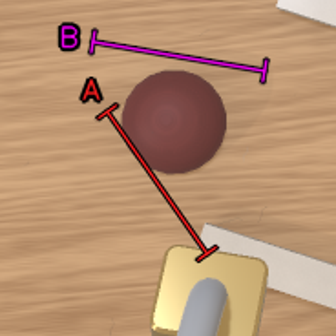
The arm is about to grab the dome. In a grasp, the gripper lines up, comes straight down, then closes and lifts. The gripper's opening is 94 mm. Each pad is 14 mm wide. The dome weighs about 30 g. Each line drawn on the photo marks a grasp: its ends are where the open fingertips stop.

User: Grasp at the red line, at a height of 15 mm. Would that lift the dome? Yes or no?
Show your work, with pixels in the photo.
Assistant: Open fingertips: [107, 111] and [207, 253]
Way in: clear.
The fingers overlap it by 8 mm from their tips.
They only catch its edge, so the first finger pushes it aside.
Answer: No
